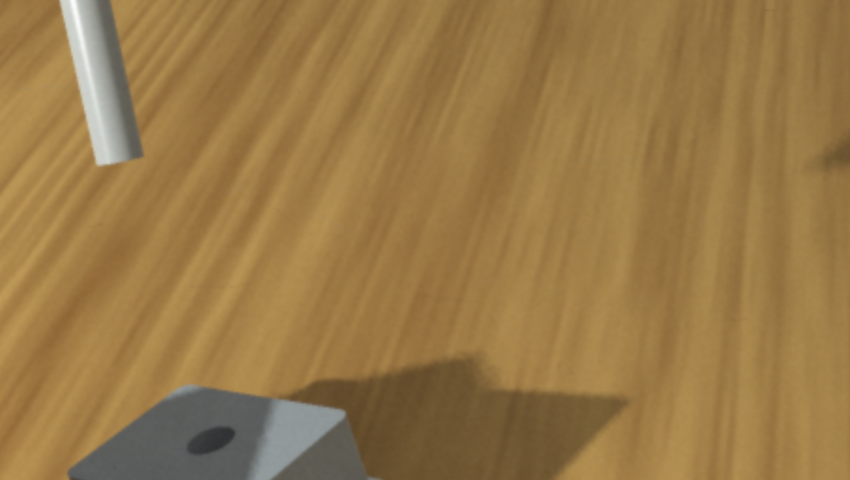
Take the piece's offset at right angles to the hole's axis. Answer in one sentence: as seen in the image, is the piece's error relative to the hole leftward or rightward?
Its error is rightward.

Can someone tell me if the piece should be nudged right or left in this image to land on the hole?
It should be nudged left.

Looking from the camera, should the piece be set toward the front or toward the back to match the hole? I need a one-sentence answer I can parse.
It should be set toward the back.

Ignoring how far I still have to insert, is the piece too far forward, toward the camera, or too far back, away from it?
It's too far forward.

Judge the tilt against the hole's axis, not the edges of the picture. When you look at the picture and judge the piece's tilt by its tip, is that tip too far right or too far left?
The tip is too far left.

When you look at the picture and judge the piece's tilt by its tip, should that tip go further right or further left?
The tip should go further right.

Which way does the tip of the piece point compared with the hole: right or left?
Left

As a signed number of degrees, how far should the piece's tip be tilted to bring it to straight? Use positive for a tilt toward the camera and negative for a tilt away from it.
-13°
